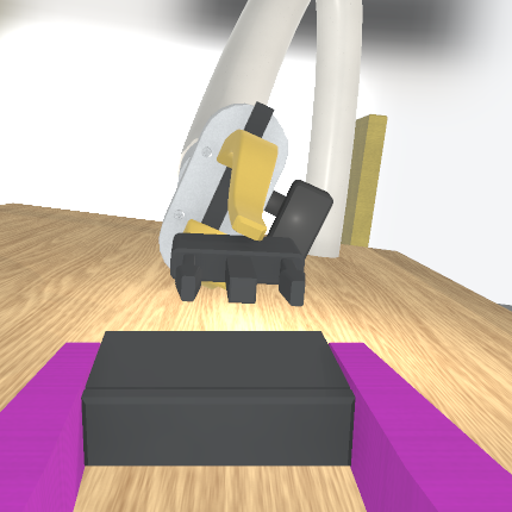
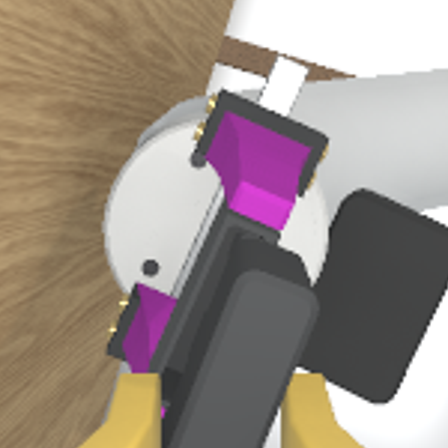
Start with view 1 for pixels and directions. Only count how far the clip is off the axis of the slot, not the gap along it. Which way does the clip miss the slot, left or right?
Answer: right

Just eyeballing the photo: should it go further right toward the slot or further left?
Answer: It should go further left.

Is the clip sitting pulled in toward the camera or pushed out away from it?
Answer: Pushed out away from the camera, 3.6 mm.
